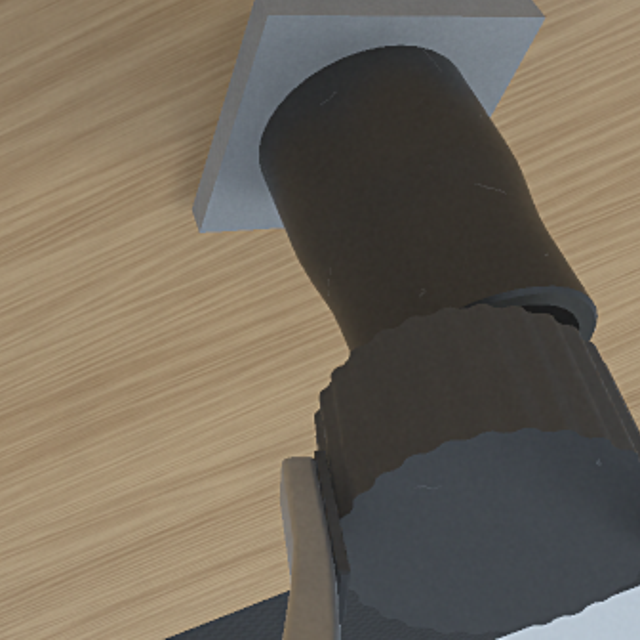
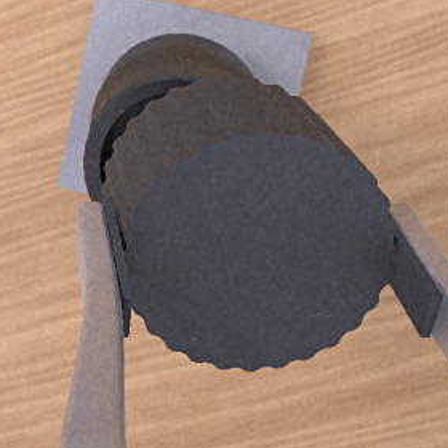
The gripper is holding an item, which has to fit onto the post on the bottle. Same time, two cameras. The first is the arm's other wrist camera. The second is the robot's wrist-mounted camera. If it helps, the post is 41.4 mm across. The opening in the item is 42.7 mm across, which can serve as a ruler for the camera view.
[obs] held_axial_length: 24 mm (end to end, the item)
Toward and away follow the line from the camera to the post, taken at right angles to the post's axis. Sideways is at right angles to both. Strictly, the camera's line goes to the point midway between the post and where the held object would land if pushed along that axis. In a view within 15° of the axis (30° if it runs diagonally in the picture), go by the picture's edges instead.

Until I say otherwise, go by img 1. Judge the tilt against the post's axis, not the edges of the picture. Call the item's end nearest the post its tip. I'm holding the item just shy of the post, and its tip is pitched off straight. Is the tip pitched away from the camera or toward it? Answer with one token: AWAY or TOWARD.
AWAY

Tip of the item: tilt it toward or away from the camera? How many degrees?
Toward, 18°

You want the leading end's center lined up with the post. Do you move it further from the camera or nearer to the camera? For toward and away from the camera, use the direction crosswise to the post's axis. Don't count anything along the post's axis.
Further

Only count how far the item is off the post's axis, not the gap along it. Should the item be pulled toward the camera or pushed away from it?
pushed

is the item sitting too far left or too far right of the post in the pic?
too far left

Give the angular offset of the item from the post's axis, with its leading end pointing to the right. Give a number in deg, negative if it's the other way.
6
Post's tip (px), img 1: [485, 364]
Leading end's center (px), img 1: [460, 413]
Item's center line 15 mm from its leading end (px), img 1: [483, 488]
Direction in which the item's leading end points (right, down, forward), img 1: [0.00, -0.57, 0.82]
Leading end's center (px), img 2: [220, 185]
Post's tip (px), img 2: [178, 170]
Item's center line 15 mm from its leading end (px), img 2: [242, 227]
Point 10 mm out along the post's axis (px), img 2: [177, 183]
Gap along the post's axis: 7.9 mm
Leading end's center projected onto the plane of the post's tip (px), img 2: [218, 174]
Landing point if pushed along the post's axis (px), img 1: [440, 373]
